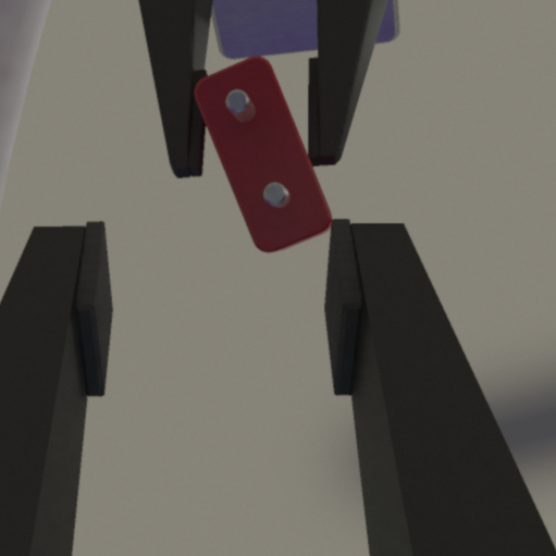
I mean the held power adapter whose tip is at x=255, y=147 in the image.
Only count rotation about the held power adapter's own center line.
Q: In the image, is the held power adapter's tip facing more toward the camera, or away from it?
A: Toward

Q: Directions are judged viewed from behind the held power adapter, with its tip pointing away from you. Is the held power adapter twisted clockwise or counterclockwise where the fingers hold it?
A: Clockwise

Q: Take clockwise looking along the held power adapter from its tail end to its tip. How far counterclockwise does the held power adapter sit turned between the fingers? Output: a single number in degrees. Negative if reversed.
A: -18
